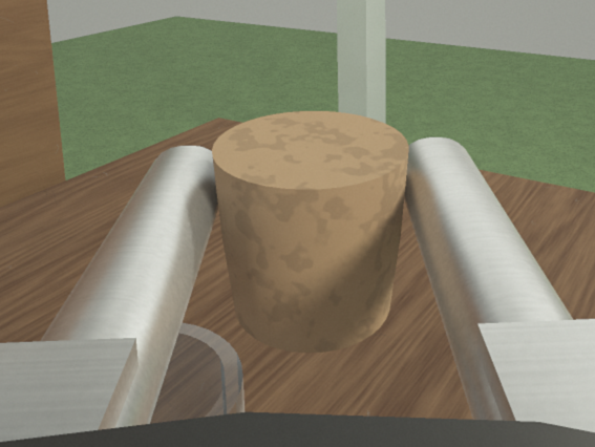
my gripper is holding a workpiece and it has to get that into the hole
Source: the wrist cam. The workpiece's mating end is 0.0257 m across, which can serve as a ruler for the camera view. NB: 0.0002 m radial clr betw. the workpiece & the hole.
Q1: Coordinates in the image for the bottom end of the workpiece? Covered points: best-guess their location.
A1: [312, 300]
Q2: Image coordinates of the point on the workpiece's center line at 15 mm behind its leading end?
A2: [311, 208]
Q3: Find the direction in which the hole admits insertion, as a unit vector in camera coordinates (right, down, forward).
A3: [0.02, 0.98, 0.21]
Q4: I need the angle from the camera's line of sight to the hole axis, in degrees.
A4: 54
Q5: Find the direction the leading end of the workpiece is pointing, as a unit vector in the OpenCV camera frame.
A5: [0.00, 0.97, 0.25]
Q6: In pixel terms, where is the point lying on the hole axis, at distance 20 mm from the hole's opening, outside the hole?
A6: [121, 259]
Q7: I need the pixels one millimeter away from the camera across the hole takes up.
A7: 4.7
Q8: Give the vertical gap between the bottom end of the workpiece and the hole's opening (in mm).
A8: 10
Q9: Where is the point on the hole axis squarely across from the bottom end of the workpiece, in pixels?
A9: [127, 325]
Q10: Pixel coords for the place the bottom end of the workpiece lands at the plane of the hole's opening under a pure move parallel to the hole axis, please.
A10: [314, 359]
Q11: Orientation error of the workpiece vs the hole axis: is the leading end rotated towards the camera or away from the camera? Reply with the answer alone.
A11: away
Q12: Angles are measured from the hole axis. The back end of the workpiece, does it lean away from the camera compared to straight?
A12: No
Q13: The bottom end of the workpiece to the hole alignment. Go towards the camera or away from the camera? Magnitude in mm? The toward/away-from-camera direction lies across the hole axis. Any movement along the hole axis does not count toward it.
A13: 0 mm
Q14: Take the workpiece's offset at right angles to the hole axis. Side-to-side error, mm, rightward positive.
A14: 26 mm
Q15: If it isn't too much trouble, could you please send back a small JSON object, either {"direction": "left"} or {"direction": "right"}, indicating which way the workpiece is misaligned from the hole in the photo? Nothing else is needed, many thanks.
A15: {"direction": "right"}
